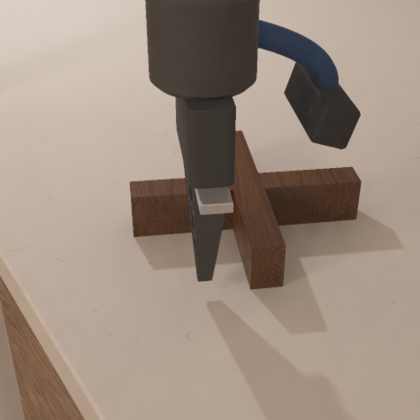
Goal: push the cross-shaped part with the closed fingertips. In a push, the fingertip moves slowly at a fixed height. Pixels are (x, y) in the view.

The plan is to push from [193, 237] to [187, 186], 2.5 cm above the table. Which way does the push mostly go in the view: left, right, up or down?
up

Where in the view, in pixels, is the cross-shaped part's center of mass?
[245, 201]

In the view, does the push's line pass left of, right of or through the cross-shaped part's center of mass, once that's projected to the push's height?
Left of it

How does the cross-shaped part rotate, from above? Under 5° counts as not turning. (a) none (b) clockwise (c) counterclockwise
b
